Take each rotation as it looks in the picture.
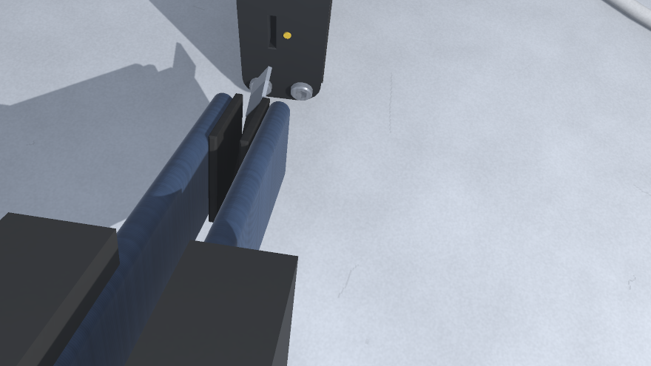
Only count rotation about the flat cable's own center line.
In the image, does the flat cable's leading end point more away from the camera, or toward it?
away

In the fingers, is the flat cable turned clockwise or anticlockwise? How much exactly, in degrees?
clockwise, 27 degrees
